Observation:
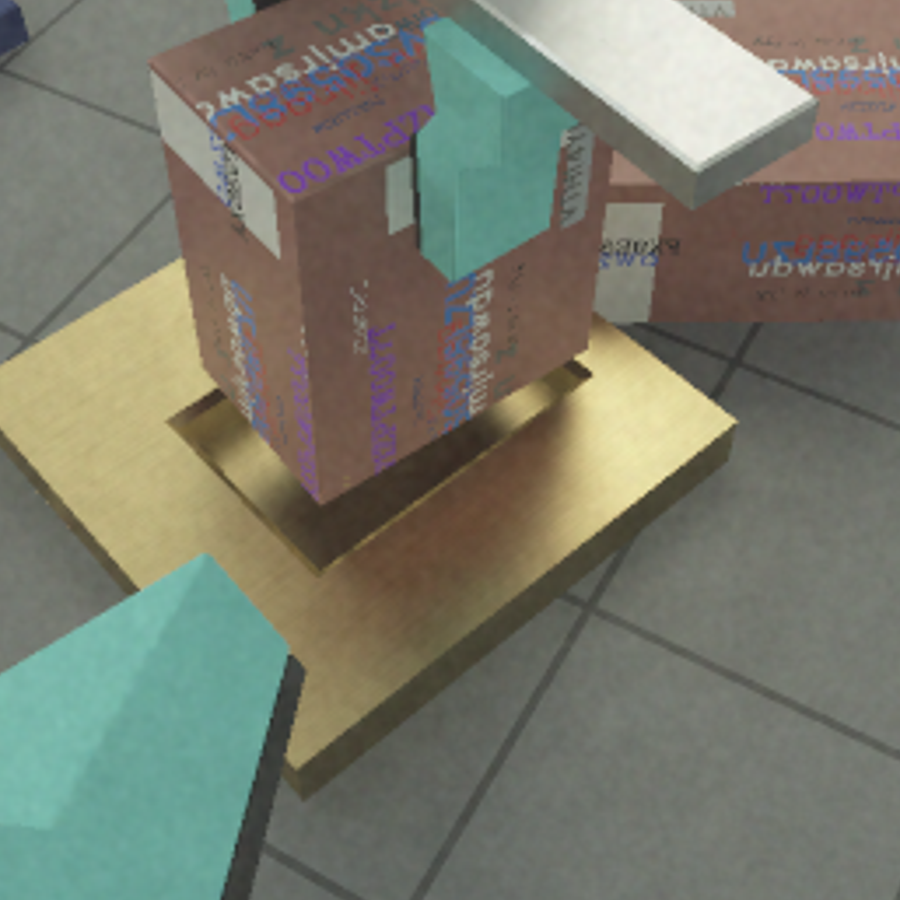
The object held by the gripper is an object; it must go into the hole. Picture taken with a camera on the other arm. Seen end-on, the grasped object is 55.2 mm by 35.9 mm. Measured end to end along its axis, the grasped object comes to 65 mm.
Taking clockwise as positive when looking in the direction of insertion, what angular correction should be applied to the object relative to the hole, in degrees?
-4°
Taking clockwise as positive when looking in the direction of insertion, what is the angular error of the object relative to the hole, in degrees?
4°
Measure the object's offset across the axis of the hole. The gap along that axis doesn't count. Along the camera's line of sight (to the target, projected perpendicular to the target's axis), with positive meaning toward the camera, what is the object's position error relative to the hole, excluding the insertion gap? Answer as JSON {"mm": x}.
{"mm": -1.9}
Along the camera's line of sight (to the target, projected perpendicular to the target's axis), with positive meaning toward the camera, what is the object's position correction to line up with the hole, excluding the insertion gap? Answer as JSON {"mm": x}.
{"mm": 1.9}
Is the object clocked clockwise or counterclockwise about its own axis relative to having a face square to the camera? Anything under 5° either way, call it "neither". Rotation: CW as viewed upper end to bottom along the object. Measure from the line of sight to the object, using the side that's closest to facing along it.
Counterclockwise
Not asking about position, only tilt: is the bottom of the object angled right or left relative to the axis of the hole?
Left
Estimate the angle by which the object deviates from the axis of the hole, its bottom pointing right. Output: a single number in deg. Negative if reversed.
-2
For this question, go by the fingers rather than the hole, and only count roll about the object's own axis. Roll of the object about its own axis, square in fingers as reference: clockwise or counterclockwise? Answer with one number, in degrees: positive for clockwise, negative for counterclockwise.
0
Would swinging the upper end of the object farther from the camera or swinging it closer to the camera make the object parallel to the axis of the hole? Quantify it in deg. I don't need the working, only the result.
Closer, 1°
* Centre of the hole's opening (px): [381, 397]
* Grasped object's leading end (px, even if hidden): [396, 360]
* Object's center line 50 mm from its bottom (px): [391, 132]
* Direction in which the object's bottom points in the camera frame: [0.00, 0.64, 0.77]
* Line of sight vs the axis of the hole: 39°
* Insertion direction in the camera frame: [0.04, 0.62, 0.78]
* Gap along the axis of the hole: 7.4 mm
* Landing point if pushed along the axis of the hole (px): [398, 387]
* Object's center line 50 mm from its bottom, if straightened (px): [378, 137]
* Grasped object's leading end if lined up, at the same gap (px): [378, 370]
